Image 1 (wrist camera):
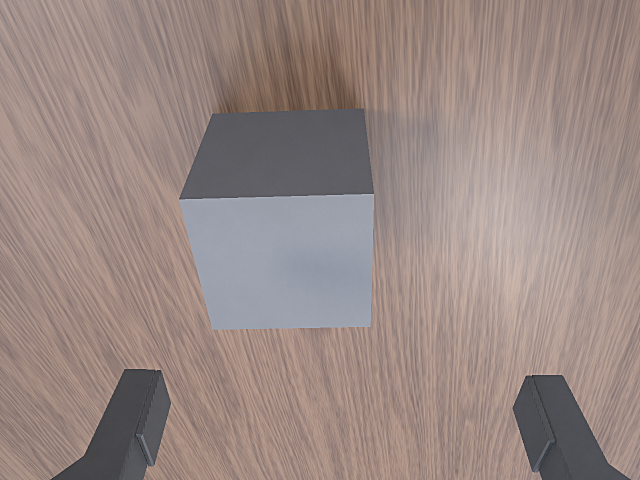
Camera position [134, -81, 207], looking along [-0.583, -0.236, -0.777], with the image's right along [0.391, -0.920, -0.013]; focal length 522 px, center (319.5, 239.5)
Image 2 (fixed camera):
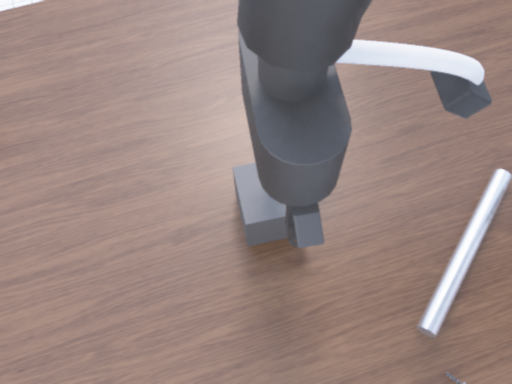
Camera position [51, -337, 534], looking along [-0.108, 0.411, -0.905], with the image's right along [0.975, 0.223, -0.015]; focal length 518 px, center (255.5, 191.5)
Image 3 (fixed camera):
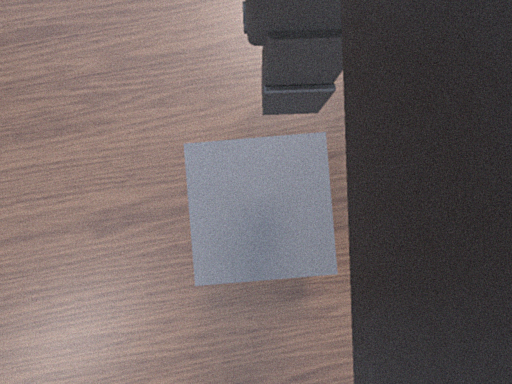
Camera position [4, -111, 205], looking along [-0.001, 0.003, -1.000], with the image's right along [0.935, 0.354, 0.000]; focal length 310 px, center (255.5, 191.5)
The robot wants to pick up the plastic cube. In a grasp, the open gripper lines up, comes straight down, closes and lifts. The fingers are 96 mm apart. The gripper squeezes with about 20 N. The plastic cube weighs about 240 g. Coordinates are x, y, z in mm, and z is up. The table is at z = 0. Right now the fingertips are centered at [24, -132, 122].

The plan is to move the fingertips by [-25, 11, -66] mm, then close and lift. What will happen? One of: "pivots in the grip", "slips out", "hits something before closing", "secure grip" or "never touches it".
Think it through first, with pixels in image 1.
Open fingertips: [167, 273] and [410, 276]
Their height above the table: 56 mm
Way in: clear.
The fingers overlap it by 9 mm from their tips.
Width at the pads: 64 mm
Once gripped, the pads press on it head-on.
Weight: about 240 g
Center of mass: [289, 217], 11 mm horizontally from the middle of where it's gripped
The pads can hold that.
Answer: secure grip
